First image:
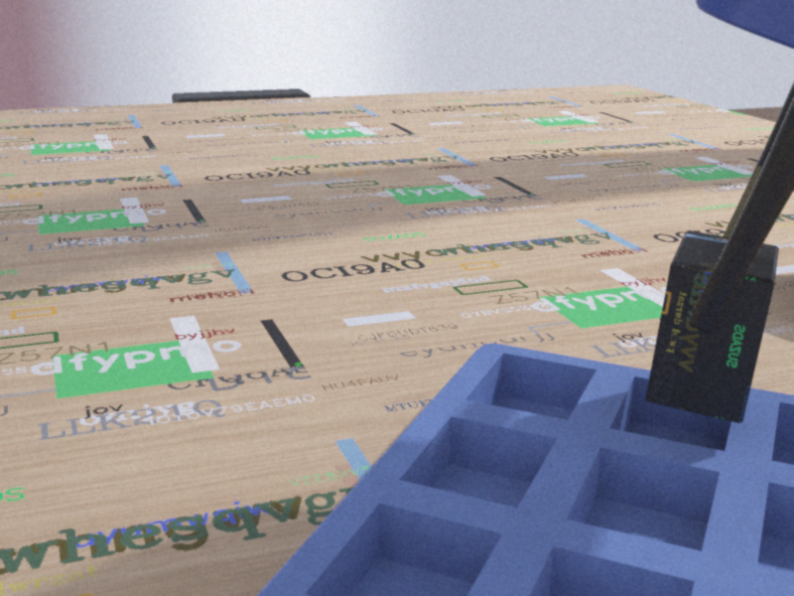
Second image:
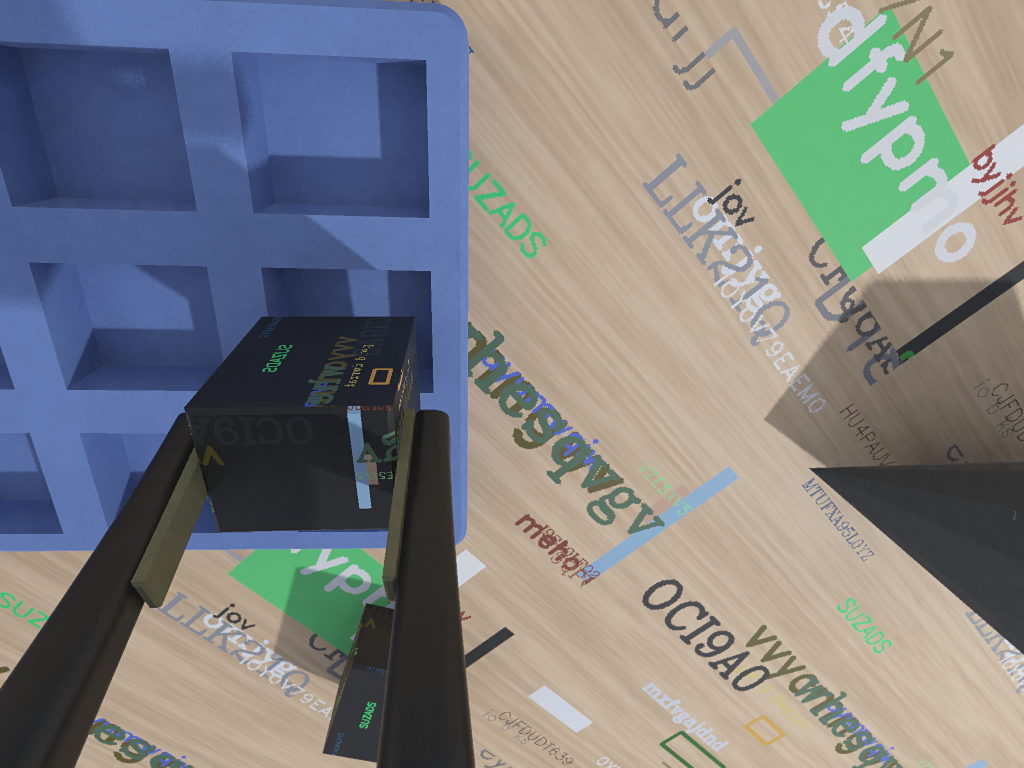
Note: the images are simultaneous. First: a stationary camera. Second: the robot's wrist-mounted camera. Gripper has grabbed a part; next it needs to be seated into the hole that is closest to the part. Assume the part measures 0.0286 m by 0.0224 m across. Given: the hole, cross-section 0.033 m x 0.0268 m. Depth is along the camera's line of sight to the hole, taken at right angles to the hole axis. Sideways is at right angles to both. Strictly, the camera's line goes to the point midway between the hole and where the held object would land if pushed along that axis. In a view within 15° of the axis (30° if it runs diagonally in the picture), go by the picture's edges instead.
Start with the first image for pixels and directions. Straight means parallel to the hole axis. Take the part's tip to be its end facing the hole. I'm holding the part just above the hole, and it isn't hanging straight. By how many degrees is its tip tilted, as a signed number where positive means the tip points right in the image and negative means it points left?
-4°
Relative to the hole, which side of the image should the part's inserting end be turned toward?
Right
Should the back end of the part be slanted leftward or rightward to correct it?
It should be slanted leftward.
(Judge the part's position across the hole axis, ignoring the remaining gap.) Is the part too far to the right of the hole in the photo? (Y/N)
Y
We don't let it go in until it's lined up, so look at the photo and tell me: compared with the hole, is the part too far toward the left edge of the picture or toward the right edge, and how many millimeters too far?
Toward the right edge, 4.7 mm
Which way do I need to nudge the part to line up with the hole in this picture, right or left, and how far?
Left, 4.7 mm
